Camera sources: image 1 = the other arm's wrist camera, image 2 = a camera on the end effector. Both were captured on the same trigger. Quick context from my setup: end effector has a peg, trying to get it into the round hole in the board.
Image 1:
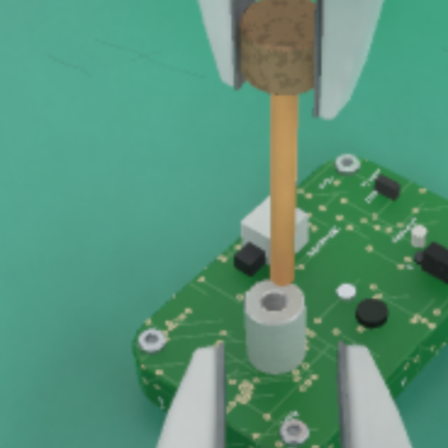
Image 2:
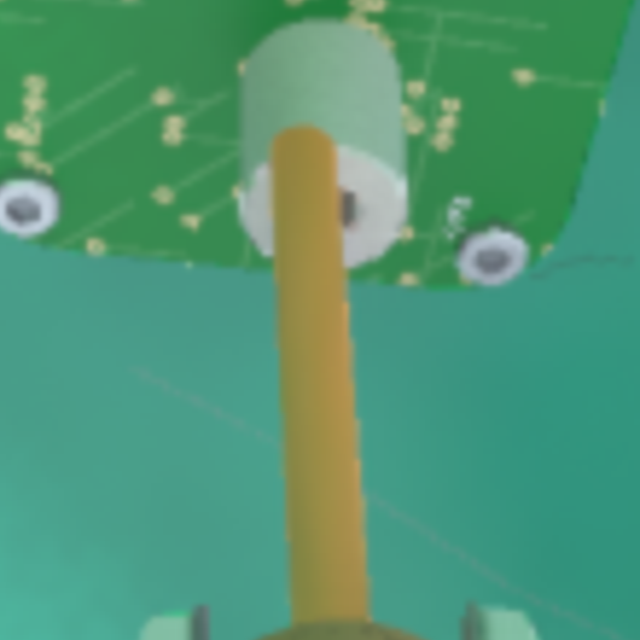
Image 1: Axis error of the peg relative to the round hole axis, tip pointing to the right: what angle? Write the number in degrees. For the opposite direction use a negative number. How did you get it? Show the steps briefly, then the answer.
Tip at (282, 277)
50 mm back along its center line: (285, 57)
If it were straight, that would be at (273, 58)
The difference has a component of 11.2 px to the right
At about 6.4 px/mm, that's 11.2 / 6.4 = 1.7 mm
Its rear end leans asin(1.7 / 50) = 2° that way, so its tip points to the left
=> -2
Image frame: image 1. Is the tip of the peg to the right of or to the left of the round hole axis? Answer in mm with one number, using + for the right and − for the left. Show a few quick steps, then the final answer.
Tip at (282, 277), round hole at (273, 300)
Gap along the axis ≈ 0.2 mm
Pushed straight in, it lands at (282, 278)
Its miss has a component of 9.3 px to the right
Scale that way ≈ 5.35 px/mm
Offset = 9.3 / 5.35 = 1.7 mm
=> 1.7
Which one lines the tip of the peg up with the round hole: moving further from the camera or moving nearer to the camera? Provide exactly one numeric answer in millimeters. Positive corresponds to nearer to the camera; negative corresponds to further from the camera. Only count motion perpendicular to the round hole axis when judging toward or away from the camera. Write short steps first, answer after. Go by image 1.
Image 1: tip at (282, 277), round hole at (273, 300)
Image 2: tip at (302, 151), round hole at (323, 212)
Let g be the gap along the axis, d the offset away from image 1's camera, and s the offset to the right in image 1
s ≈ 1.7 mm
In image 1 it looks 4.2 mm out along the axis: 0.67 g + 0.75 d = 4.2
In image 2 it looks -4.1 mm out along the axis: 0.65 g - 0.66 d - 0.39 s = -4.1
Solving: g = 0.2 mm, d = 5.4 mm
=> 5.4
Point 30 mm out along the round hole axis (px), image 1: (268, 179)
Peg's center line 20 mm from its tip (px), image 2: (314, 352)
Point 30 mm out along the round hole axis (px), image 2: (331, 536)
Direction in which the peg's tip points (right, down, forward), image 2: [-0.04, -0.77, 0.64]
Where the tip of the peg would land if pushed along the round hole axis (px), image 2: (302, 149)
